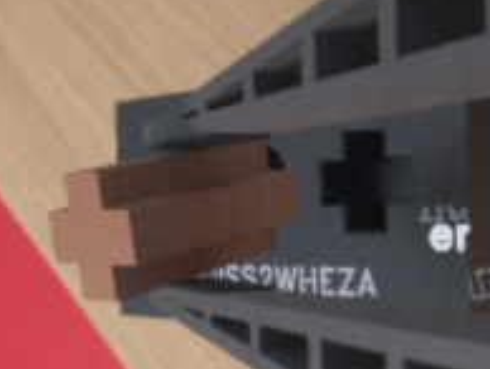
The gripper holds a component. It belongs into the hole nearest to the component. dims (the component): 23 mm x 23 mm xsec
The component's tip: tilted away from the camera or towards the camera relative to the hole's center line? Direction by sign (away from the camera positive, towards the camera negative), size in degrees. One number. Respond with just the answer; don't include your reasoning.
-3
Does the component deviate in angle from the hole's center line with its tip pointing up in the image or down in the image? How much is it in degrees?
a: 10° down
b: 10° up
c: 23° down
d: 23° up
b
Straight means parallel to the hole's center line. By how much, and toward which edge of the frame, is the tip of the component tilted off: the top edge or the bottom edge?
10° toward the top edge
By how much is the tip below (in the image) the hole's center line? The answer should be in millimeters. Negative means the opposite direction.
3.4
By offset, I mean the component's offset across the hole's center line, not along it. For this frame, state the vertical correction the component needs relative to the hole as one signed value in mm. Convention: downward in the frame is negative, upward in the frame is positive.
+3.4 mm
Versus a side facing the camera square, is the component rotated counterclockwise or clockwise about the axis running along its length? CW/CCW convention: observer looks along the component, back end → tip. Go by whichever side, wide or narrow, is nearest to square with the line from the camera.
Clockwise
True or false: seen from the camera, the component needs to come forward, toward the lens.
True
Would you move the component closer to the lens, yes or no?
Yes
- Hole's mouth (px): [364, 180]
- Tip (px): [254, 195]
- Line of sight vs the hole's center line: 32°
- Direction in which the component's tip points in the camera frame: [0.71, -0.20, 0.67]
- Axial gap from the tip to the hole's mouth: 39.1 mm
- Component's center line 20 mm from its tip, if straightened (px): [188, 195]
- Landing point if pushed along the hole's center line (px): [357, 194]
